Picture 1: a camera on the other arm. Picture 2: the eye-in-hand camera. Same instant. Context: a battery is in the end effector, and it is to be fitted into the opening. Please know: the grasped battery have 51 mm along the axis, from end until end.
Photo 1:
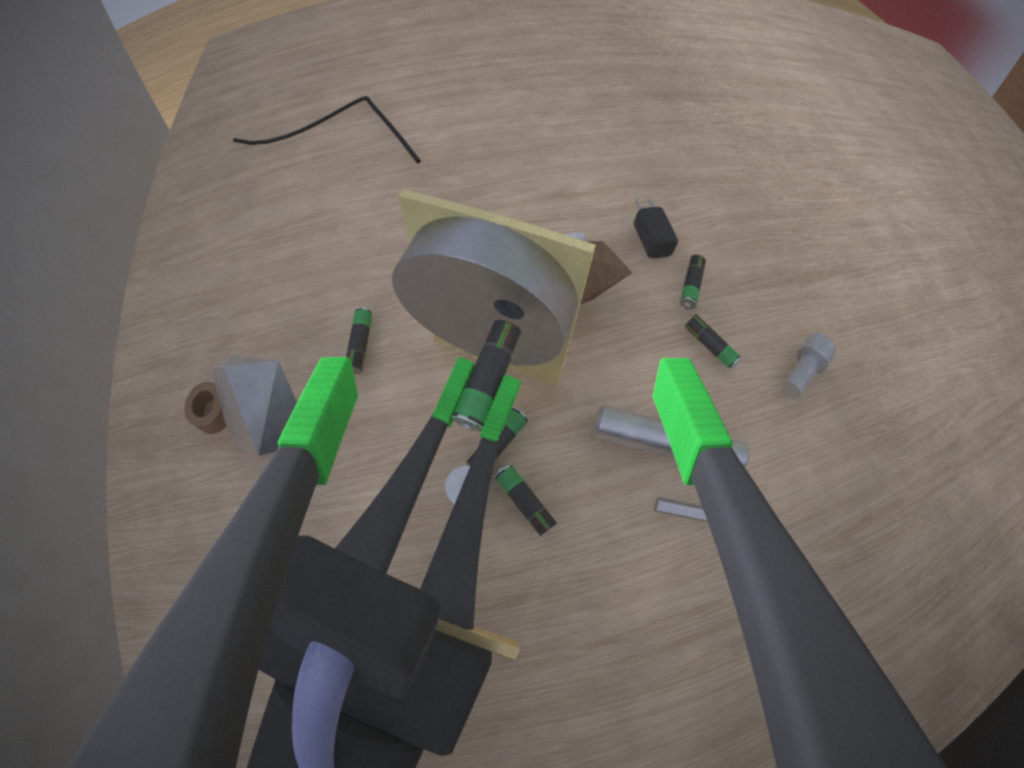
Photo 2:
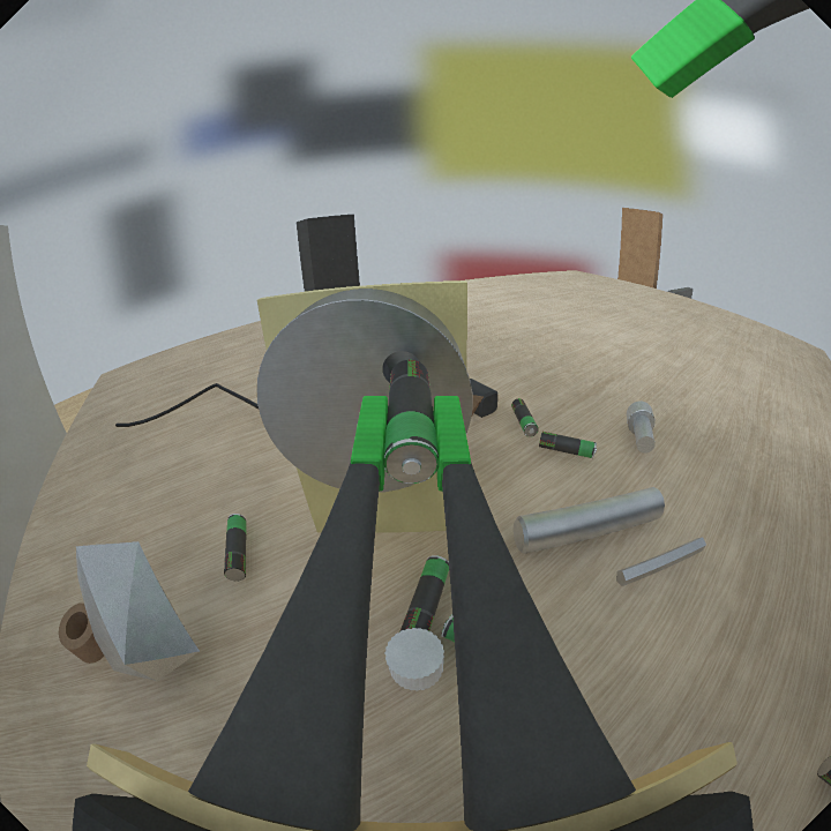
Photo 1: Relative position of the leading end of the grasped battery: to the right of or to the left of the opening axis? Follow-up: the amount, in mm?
right, 3 mm
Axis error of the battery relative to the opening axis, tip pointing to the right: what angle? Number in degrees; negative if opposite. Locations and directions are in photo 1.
-1
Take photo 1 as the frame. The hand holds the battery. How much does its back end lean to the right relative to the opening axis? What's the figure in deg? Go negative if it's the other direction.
+1
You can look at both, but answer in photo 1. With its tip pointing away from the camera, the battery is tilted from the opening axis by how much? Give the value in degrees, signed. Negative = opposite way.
-2
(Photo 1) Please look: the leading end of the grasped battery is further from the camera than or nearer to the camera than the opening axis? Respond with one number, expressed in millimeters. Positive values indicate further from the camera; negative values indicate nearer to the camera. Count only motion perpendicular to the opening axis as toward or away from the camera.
-2
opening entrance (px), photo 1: (508, 309)
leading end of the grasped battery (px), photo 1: (507, 327)
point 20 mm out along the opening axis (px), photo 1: (493, 344)
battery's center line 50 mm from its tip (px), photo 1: (467, 425)
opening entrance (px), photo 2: (401, 369)
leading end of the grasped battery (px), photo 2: (409, 376)
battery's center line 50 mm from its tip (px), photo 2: (411, 464)
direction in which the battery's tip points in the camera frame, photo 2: [-0.02, -0.54, 0.84]
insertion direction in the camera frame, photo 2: [-0.01, -0.51, 0.86]
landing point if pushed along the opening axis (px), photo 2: (409, 366)
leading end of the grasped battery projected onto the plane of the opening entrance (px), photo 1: (515, 310)
